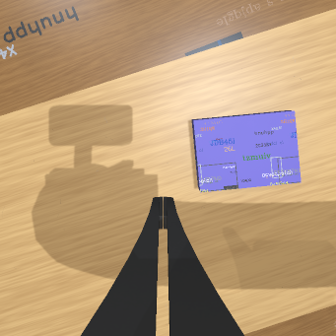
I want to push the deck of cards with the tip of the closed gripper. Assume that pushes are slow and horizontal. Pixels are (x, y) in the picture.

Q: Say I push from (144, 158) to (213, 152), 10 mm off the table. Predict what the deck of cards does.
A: It slides along with almost no turn.

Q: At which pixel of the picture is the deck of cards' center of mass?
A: (244, 150)

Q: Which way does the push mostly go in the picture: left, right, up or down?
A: right
